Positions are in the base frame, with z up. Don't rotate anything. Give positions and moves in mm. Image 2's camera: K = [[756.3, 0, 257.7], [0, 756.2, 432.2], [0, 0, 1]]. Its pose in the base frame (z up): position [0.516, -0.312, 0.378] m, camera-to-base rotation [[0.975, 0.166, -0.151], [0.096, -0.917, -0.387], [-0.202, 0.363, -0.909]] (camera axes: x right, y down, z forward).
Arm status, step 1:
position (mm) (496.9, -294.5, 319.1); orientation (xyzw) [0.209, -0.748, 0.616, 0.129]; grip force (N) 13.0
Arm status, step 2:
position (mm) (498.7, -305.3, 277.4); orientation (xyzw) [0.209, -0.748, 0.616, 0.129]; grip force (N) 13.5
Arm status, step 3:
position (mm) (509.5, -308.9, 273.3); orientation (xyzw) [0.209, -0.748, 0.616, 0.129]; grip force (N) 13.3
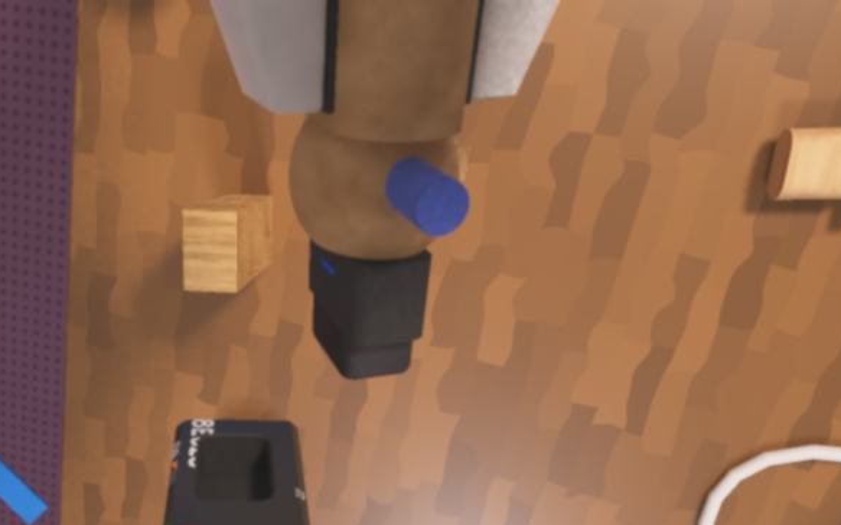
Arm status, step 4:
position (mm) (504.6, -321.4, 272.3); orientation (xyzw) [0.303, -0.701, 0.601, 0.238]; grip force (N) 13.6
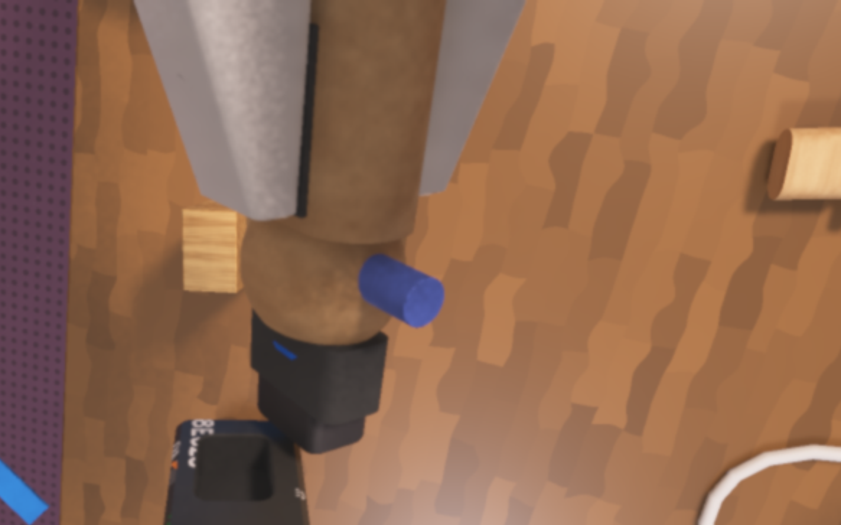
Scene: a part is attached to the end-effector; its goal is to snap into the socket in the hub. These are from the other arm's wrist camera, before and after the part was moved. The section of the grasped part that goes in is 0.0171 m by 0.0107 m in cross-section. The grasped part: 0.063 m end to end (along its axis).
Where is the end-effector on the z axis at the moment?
272.3 mm
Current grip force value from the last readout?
13.6 N
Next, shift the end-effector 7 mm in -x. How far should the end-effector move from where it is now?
(-7.0, 0.0, 0.0)
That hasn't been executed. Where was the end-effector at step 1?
(496.9, -294.5, 319.1)
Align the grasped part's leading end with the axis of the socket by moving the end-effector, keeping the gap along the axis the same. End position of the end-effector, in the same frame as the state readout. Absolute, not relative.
(494.7, -323.4, 281.3)
